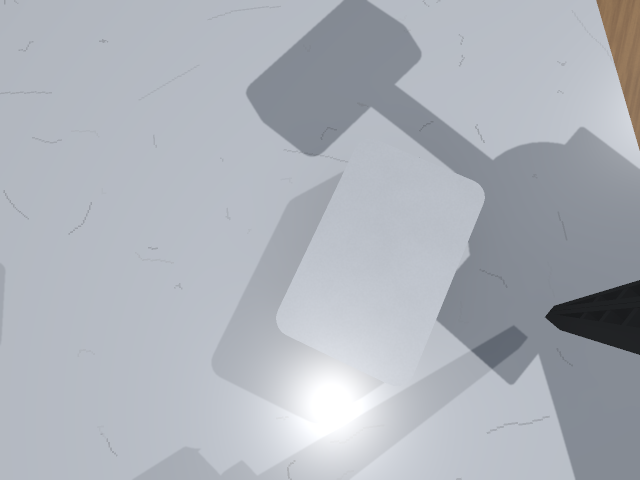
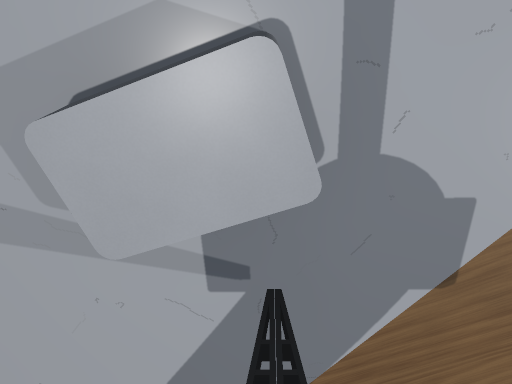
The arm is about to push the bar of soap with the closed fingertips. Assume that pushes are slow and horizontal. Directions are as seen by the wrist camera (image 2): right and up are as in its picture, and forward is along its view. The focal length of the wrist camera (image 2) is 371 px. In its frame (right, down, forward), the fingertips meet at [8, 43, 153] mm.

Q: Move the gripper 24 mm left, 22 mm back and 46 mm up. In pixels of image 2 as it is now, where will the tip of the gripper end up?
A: [208, 182]

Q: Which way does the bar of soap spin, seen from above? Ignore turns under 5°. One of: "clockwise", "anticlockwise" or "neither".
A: neither

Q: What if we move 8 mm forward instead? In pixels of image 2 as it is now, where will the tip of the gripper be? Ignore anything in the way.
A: [273, 290]
